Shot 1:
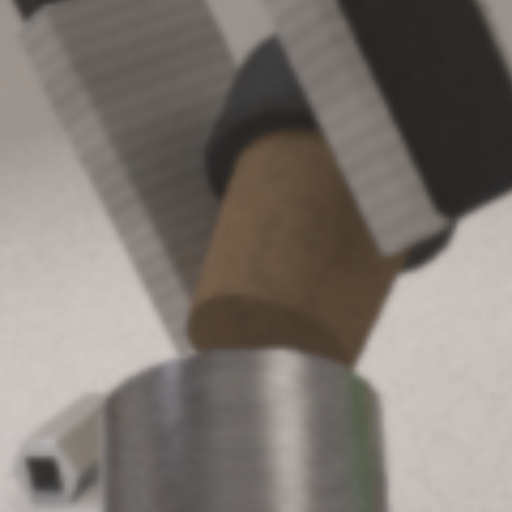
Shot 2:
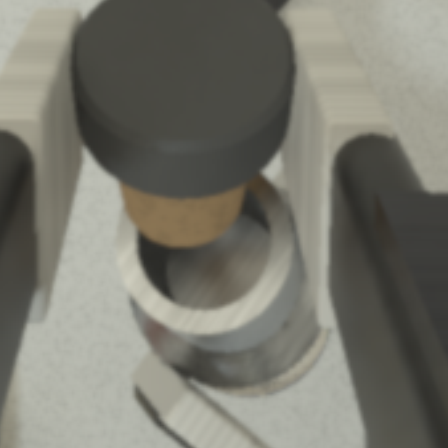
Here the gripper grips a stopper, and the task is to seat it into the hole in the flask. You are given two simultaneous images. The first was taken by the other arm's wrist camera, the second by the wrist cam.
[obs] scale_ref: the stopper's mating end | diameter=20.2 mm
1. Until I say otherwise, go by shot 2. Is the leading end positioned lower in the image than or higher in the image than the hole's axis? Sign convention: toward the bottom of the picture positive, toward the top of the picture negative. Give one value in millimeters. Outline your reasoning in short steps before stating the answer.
Leading end at (182, 191), hole at (202, 238)
Gap along the axis ≈ 9.7 mm
Pushed straight in, it lands at (190, 205)
Its miss has a component of 33.4 px toward the top of the picture
Scale that way ≈ 6.66 px/mm
Offset = 33.4 / 6.66 = 5.0 mm
Final answer: -5.0
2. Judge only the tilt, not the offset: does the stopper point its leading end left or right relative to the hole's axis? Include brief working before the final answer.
Leading end at (182, 191)
30 mm back along its center line: (182, 63)
If it were straight, that would be at (147, 135)
The difference has a component of 33.6 px right
At about 8.06 px/mm, that's 33.6 / 8.06 = 4.2 mm
Its rear end leans asin(4.2 / 30) = 8° that way, so its leading end points left
Final answer: left
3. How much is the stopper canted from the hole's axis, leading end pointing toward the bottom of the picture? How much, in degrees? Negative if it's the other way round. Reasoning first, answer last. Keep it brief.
Leading end at (182, 191)
30 mm back along its center line: (182, 63)
If it were straight, that would be at (147, 135)
The difference has a component of 75.0 px toward the top of the picture
At about 7.87 px/mm, that's 75.0 / 7.87 = 9.5 mm
Its rear end leans asin(9.5 / 30) = 18° that way, so its leading end points toward the bottom of the picture
Final answer: 18
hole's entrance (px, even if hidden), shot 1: (242, 417)
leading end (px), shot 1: (267, 351)
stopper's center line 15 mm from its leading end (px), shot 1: (311, 238)
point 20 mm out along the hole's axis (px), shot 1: (237, 240)
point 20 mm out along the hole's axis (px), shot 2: (184, 211)
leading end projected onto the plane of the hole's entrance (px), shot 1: (270, 437)
